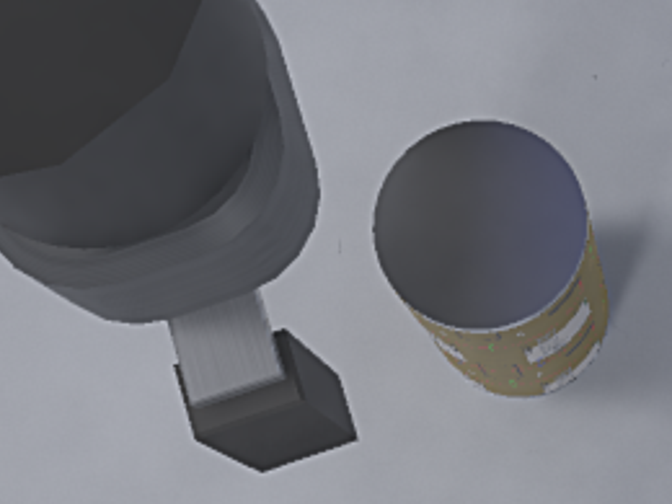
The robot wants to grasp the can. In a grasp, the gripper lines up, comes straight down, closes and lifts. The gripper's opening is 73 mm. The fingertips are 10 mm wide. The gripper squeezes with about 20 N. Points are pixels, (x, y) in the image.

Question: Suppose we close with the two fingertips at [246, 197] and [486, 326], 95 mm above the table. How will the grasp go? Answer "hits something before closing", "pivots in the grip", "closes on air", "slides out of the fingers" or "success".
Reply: hits something before closing
